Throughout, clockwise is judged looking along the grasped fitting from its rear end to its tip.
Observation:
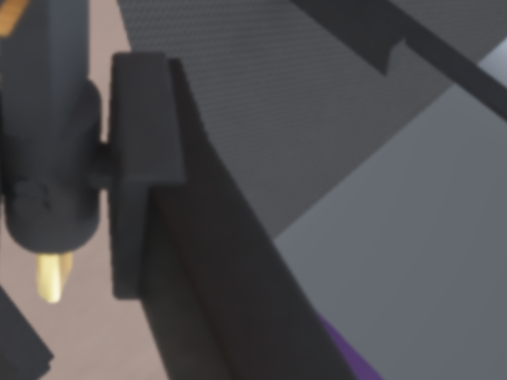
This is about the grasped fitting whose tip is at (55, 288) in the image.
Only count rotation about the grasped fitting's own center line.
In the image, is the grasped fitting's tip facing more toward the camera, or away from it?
Away

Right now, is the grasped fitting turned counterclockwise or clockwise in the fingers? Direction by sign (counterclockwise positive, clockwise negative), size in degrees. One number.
-20
